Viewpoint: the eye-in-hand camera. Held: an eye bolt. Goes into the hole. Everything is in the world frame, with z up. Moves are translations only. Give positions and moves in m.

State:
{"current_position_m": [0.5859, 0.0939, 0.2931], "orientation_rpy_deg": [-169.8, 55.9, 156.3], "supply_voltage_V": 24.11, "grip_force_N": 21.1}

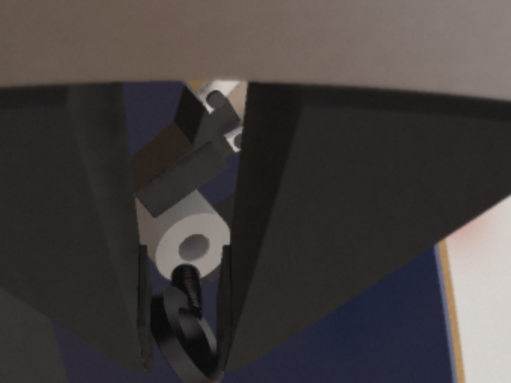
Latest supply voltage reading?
24.11 V

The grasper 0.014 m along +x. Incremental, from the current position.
[0.0140, 0.0000, 0.0000]
